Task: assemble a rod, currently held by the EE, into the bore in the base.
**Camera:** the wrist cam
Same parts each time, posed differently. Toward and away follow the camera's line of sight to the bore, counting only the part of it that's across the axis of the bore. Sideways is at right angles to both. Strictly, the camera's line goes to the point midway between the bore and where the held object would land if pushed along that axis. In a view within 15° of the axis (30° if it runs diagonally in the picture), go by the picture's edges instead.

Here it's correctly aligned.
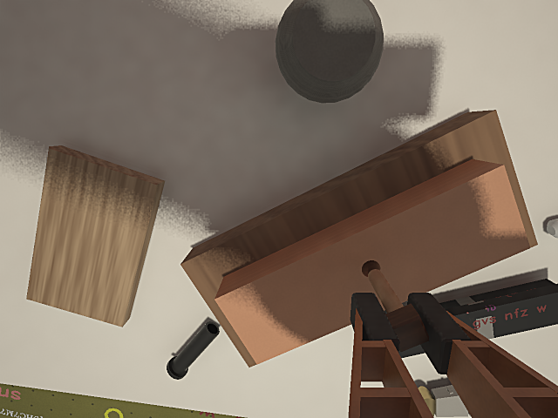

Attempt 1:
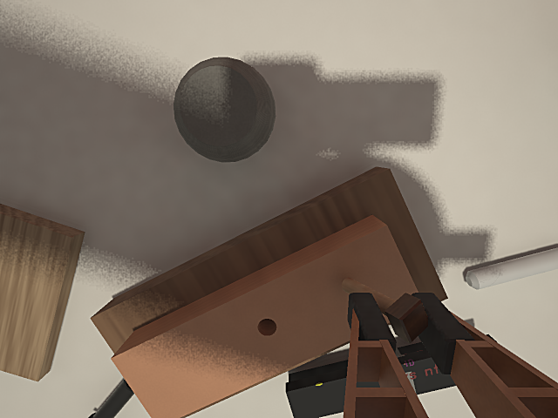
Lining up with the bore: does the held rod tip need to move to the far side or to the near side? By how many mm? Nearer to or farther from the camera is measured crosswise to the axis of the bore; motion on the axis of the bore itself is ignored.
far side, 13 mm
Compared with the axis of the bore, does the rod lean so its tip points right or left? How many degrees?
left, 24 deg
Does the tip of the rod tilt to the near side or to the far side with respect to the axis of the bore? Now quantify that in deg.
far side, 3 deg
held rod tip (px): (347, 284)
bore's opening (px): (267, 327)
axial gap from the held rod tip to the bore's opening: 2 mm

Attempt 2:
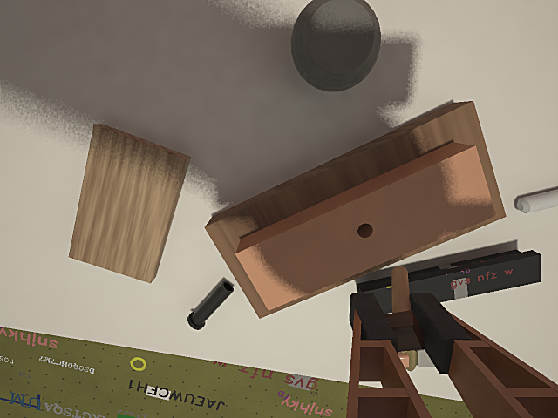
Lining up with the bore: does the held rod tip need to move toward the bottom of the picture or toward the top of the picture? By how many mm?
up, 3 mm
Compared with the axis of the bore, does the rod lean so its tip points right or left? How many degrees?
right, 19 deg
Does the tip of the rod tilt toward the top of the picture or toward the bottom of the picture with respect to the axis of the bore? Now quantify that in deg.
up, 6 deg
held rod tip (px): (399, 272)
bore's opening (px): (365, 230)
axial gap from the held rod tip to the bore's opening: 31 mm

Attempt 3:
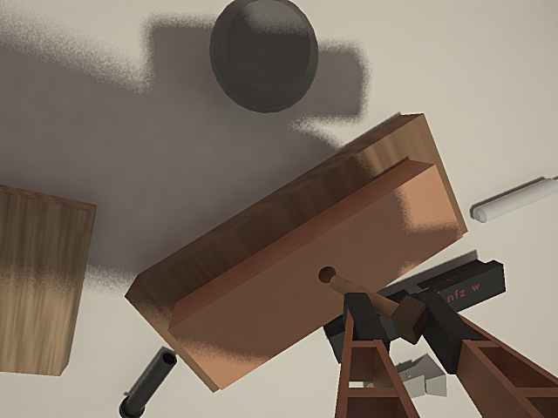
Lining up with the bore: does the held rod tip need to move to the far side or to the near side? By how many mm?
far side, 2 mm
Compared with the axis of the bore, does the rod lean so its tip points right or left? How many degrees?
left, 24 deg
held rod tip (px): (334, 282)
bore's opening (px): (327, 274)
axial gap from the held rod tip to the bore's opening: 9 mm
